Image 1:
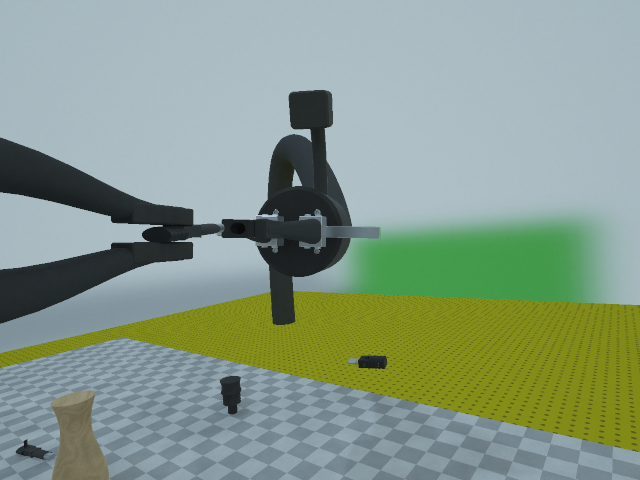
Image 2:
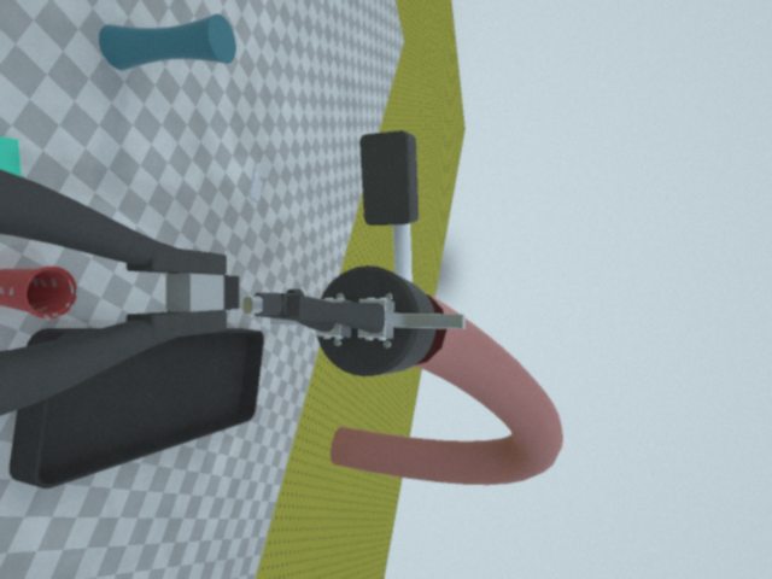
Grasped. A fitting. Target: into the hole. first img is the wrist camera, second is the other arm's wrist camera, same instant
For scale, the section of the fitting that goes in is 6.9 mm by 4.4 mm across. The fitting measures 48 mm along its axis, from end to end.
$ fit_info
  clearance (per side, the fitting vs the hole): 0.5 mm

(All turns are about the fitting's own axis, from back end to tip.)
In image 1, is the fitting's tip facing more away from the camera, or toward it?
away
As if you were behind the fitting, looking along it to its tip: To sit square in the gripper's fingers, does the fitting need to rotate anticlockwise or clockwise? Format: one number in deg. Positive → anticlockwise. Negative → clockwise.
0
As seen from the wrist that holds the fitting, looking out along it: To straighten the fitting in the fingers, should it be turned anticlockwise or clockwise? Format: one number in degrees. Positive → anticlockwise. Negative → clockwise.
0
